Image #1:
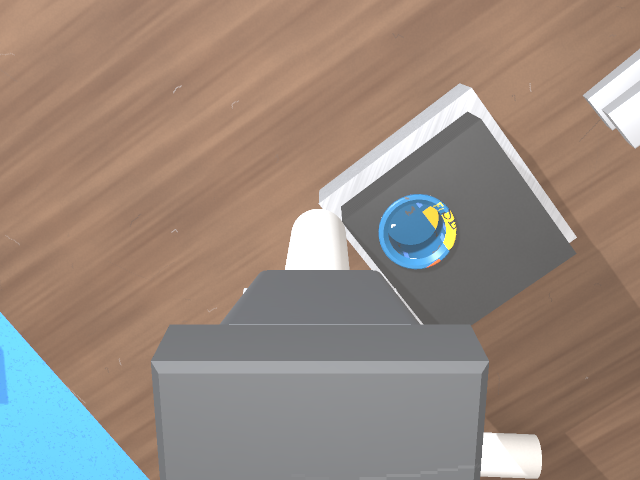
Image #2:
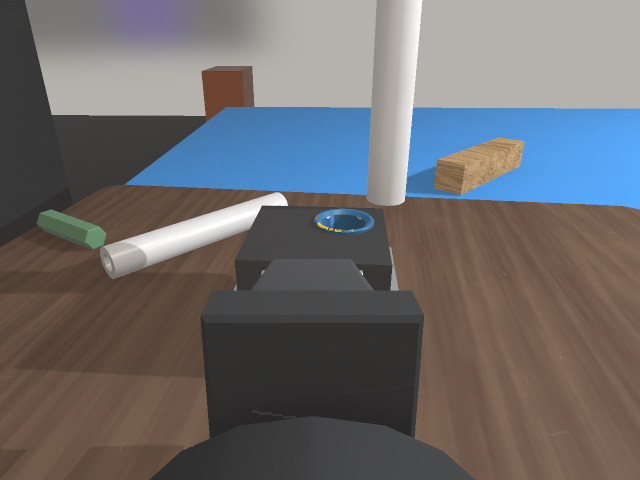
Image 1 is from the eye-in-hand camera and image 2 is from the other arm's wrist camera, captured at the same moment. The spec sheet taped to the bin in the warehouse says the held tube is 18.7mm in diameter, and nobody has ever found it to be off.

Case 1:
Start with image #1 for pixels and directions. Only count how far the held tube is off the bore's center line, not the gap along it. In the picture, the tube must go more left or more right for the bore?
More right
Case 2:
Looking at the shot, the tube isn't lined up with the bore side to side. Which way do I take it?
Right
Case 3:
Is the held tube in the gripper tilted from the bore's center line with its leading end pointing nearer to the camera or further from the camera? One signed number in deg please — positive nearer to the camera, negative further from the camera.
0
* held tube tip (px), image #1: [318, 235]
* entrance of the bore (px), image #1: [417, 232]
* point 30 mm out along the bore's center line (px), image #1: [430, 260]
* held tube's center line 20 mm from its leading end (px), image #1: [318, 253]
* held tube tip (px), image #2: [385, 198]
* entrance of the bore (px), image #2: [343, 219]
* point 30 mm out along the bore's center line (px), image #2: [345, 152]
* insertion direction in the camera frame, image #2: [0.00, 0.91, 0.42]
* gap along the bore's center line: 0.1 mm
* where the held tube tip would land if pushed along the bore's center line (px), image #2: [385, 199]
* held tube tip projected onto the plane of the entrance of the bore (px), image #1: [318, 235]
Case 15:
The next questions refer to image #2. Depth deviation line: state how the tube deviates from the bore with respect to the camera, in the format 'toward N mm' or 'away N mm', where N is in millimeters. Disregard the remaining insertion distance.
away 28.1 mm
